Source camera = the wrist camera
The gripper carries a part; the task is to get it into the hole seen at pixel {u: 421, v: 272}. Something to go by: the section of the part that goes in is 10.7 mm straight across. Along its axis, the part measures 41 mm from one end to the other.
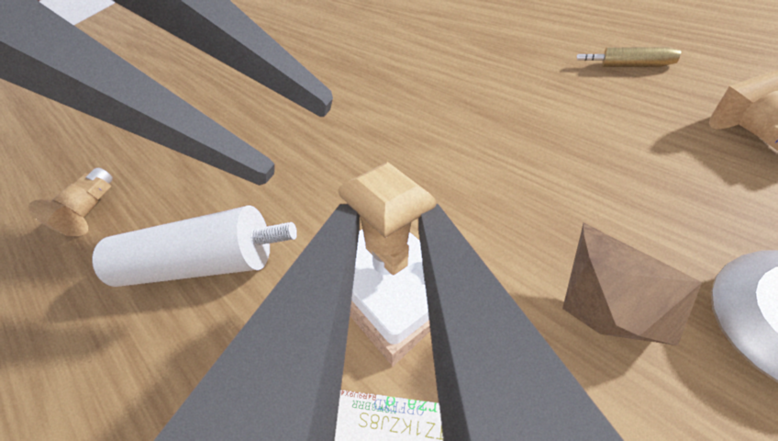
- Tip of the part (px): (386, 265)
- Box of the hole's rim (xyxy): [406, 261, 435, 284]
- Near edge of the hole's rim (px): (421, 284)
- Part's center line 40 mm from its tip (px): (386, 185)
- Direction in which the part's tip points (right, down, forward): [0.00, 0.70, 0.72]
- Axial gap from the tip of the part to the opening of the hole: 0.57 cm
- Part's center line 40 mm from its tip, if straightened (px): (385, 184)
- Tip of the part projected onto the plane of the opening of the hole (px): (386, 274)
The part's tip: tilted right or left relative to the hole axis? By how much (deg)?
0 degrees
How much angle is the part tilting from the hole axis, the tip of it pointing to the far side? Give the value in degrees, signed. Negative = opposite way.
+1
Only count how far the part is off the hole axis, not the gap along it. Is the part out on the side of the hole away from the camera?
No
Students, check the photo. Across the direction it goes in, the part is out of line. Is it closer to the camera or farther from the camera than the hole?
Closer
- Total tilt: 1 degree
